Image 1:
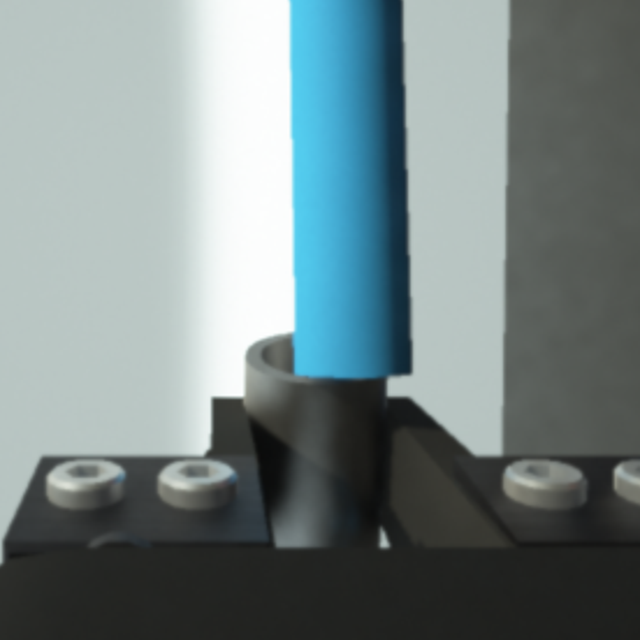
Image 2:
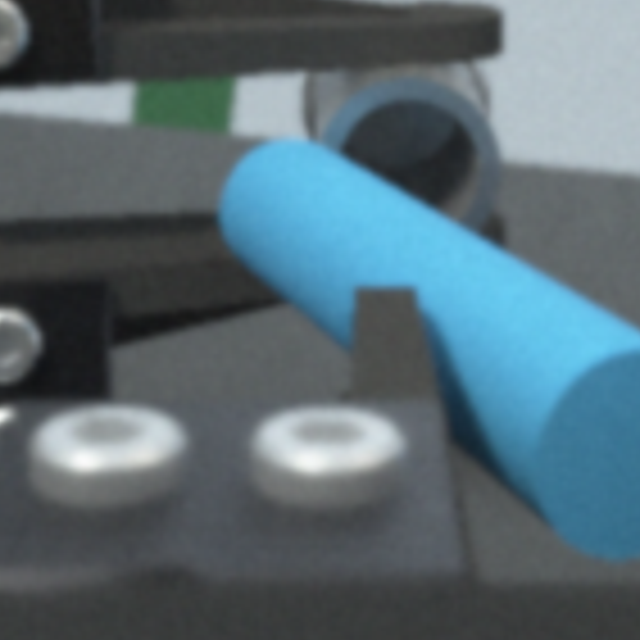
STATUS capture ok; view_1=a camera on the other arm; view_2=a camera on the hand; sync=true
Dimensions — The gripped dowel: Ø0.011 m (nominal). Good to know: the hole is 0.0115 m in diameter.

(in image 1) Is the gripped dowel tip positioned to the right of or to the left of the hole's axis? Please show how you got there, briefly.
Leading end at (353, 373), hole at (315, 355)
Gap along the axis ≈ 2.0 mm
Pushed straight in, it lands at (352, 392)
Its miss has a component of 37.7 px right
Scale that way ≈ 10.15 px/mm
Offset = 37.7 / 10.15 = 3.7 mm
Answer: Right
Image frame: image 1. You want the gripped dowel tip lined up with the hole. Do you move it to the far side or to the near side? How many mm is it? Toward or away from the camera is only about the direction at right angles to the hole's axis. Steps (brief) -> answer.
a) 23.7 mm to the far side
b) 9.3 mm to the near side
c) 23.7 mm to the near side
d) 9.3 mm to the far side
Image 1: leading end at (353, 373), hole at (315, 355)
Image 2: leading end at (287, 207), hole at (408, 170)
Let g be the gap along the axis, d the offset away from image 1's camera, and s the offset to the right in image 1
s ≈ 3.7 mm
In image 1 it looks -1.6 mm out along the axis: 0.93 g + 0.37 d - 0.01 s = -1.6
In image 2 it looks -9.9 mm across the axis (right is positive): 0.95 d - 0.3 s = -9.9
Solving: g = 2.0 mm, d = -9.3 mm
Answer: d
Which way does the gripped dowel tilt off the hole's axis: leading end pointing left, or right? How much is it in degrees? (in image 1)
Right, 3°
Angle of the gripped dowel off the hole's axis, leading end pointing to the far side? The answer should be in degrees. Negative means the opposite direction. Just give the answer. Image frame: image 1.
-19
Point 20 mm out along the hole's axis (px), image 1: (320, 166)
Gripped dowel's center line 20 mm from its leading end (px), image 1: (348, 163)
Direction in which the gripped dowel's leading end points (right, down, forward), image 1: [0.01, 1.00, -0.09]
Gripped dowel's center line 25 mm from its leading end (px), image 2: (403, 290)
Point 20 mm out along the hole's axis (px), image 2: (420, 234)
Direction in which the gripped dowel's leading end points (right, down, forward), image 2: [-0.34, -0.10, 0.93]
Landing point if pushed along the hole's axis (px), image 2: (288, 202)
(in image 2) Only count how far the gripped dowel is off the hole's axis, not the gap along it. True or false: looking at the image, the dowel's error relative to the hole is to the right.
False
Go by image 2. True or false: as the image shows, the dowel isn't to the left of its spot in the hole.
False
